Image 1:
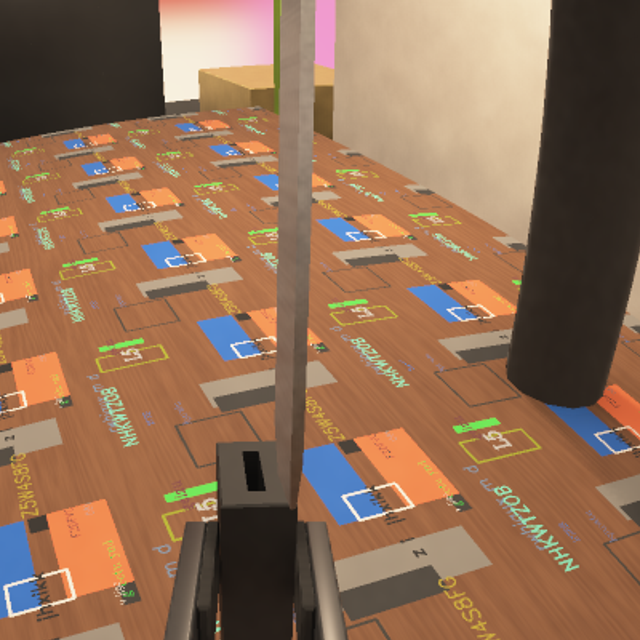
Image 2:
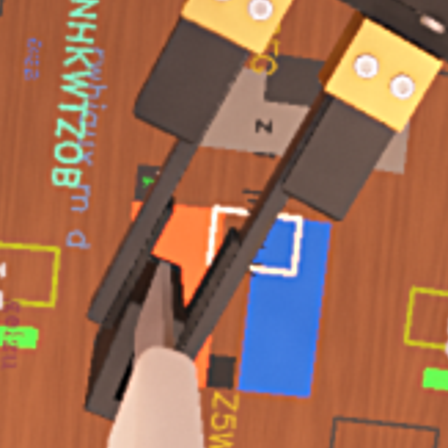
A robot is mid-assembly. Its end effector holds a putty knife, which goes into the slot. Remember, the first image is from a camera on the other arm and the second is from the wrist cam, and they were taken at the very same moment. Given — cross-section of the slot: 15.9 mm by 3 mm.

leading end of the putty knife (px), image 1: (286, 490)
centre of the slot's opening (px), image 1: (253, 470)
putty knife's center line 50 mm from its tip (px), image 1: (294, 142)
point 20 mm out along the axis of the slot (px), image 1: (254, 359)
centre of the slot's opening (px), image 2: (134, 367)
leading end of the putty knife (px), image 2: (152, 287)
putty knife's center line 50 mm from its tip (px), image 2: (152, 362)
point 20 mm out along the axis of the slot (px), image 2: (133, 399)
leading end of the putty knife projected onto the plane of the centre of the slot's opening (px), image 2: (152, 281)
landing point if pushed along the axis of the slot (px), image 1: (285, 521)
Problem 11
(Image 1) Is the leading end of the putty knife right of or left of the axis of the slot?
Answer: right
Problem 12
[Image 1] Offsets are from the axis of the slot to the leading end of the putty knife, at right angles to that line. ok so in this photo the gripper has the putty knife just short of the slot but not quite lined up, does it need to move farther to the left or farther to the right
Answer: farther to the left
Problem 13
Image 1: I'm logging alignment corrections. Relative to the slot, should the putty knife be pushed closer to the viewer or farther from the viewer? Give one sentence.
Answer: It should be pushed farther from the viewer.
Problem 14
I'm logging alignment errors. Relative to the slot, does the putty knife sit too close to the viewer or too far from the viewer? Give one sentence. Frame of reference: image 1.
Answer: It sits too close to the viewer.
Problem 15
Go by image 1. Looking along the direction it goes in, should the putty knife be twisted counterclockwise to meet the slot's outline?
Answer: No.
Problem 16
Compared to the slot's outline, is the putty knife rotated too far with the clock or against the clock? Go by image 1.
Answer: against
